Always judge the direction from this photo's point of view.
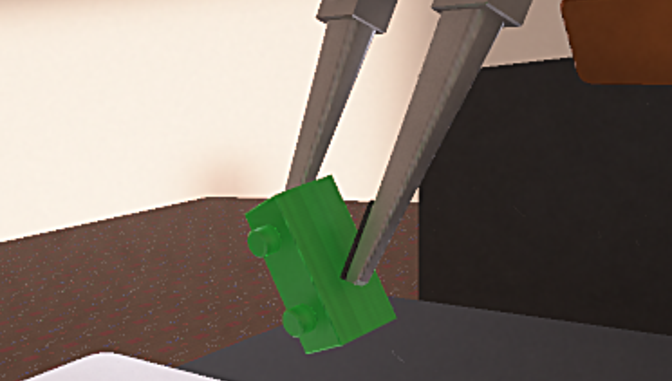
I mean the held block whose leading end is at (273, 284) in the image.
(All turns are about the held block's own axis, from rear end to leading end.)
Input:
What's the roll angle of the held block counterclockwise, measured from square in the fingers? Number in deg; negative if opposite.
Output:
28.6
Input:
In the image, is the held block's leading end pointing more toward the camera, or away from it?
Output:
toward
